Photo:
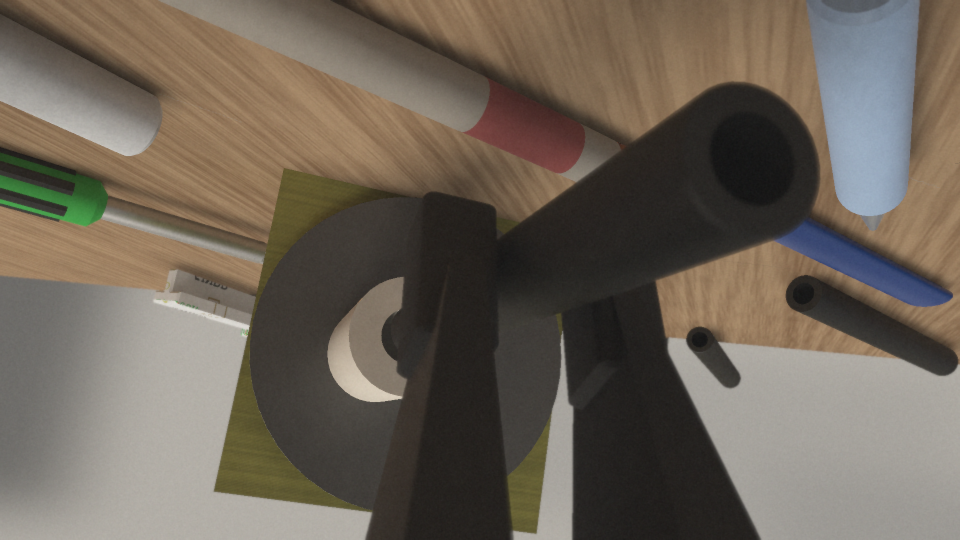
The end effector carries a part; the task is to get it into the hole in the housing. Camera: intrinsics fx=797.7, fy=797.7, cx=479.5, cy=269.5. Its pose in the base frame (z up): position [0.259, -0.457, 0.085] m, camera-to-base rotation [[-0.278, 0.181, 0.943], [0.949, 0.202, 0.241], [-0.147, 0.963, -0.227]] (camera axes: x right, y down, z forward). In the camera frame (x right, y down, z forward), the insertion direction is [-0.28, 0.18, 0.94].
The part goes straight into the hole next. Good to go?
Yes. It's lined up and straight, so push it straight in.

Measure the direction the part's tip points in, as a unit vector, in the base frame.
[1.00, 0.00, 0.00]

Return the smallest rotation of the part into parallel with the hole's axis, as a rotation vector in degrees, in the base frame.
[0, 0, 0]
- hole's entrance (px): (409, 336)
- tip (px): (419, 330)
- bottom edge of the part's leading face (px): (419, 359)
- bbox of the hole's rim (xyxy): [381, 308, 436, 364]
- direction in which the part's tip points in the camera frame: [-0.28, 0.18, 0.94]
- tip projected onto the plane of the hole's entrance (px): (409, 335)
